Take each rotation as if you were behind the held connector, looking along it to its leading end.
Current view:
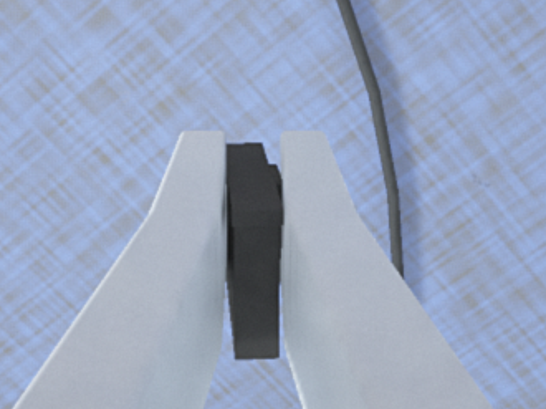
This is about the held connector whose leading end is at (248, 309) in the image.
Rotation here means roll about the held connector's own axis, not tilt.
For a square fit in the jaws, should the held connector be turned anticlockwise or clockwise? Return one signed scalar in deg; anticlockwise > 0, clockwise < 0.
-4.4
